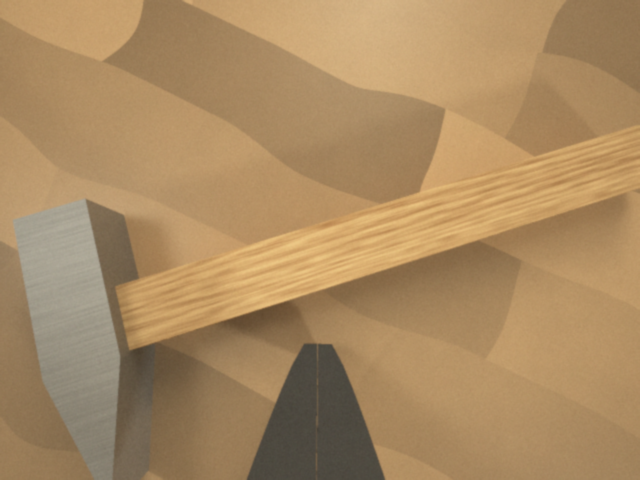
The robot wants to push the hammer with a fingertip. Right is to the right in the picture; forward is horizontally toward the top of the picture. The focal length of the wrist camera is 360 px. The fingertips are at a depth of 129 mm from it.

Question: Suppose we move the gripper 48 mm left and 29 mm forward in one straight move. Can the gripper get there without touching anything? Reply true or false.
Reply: false
